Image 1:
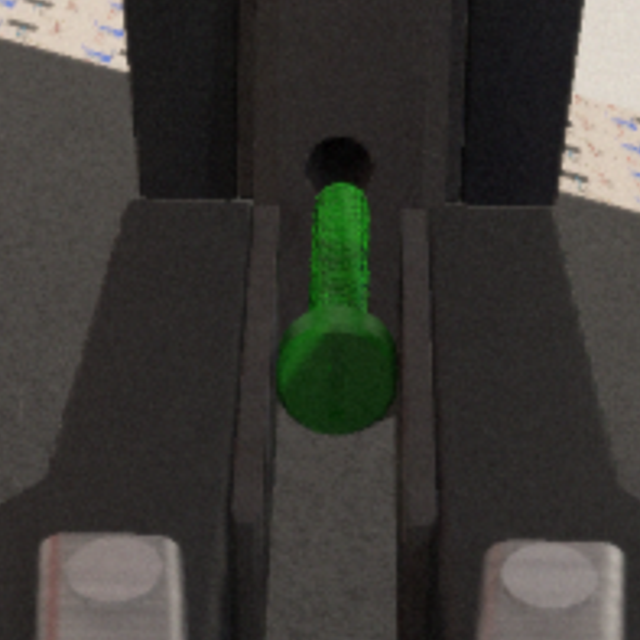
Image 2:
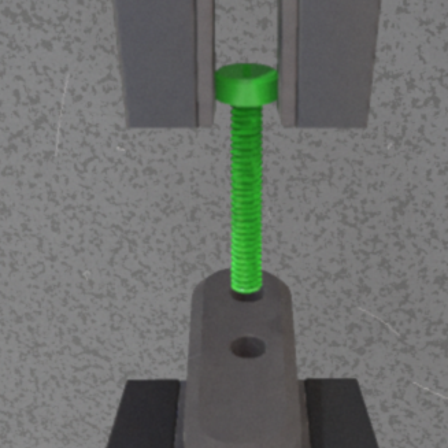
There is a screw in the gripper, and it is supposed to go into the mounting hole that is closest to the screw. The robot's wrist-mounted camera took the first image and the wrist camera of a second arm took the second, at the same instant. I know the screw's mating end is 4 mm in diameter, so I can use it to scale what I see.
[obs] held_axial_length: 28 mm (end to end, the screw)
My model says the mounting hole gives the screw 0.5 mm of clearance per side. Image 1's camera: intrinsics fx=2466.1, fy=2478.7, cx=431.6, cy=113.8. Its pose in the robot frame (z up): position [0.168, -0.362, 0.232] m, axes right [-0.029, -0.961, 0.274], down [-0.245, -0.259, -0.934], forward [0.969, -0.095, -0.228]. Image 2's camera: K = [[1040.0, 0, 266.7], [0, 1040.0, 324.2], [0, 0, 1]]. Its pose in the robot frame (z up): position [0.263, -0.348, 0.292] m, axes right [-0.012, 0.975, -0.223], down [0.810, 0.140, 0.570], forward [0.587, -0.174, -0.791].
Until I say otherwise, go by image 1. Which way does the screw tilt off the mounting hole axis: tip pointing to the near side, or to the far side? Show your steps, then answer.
Tip at (341, 207)
20 mm back along its center line: (338, 326)
If it were straight, that would be at (339, 295)
The difference has a component of 32.6 px to the far side
At about 15.01 px/mm, that's 32.6 / 15.01 = 2.2 mm
Its tail end leans asin(2.2 / 20) = 6° that way, so its tip points to the near side
=> near side
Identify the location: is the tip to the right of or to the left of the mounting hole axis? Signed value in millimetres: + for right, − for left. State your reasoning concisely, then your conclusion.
Tip at (341, 207), mounting hole at (339, 169)
Gap along the axis ≈ 9.6 mm
Pushed straight in, it lands at (341, 172)
Its miss has a component of 2.9 px right
Scale that way ≈ 13.31 px/mm
Offset = 2.9 / 13.31 = 0.2 mm
=> 0.2
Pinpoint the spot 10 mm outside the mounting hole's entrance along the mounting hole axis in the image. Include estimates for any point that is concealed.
(338, 206)
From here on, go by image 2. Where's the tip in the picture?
(246, 285)
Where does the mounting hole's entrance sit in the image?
(248, 346)
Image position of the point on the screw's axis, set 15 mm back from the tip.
(246, 176)
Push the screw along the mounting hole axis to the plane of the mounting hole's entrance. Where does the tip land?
(246, 345)
